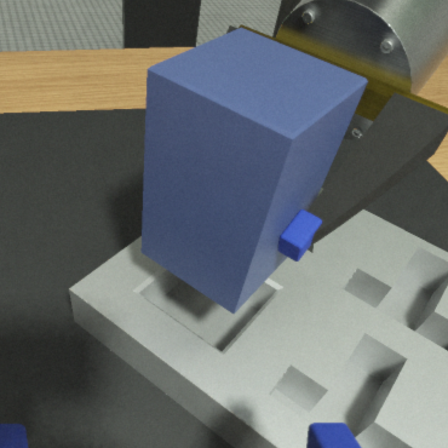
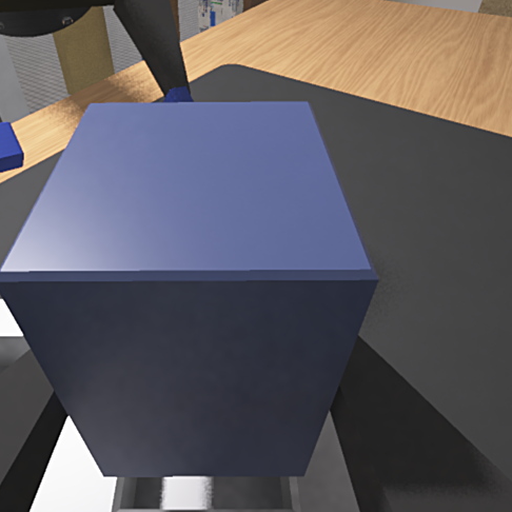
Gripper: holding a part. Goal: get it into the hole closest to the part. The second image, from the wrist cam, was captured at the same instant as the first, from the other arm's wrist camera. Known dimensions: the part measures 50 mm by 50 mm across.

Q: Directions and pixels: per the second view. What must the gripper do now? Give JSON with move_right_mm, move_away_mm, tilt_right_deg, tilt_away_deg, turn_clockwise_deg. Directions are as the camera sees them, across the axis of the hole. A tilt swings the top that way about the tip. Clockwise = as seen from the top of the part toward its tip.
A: {"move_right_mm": -0.1, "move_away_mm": 0.1, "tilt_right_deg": 0, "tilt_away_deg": 0, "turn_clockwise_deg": 0}
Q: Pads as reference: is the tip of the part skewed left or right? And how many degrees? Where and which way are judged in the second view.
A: 0 deg
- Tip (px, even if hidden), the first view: (219, 253)
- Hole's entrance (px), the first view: (210, 288)
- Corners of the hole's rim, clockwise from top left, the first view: (138, 290), (200, 239), (278, 287), (222, 349)
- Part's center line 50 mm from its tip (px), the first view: (242, 154)
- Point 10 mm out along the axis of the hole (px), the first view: (213, 275)
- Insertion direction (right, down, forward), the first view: [-0.10, 0.60, 0.80]
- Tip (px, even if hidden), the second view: (206, 379)
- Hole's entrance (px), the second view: (207, 415)
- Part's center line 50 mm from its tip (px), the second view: (199, 269)
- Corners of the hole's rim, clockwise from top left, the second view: (143, 346), (274, 345), (293, 507), (118, 507)
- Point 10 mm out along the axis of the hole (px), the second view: (206, 401)
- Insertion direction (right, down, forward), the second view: [0.01, 0.77, 0.64]
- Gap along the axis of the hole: 25 mm
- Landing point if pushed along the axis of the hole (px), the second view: (208, 415)
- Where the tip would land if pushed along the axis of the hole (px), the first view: (210, 288)
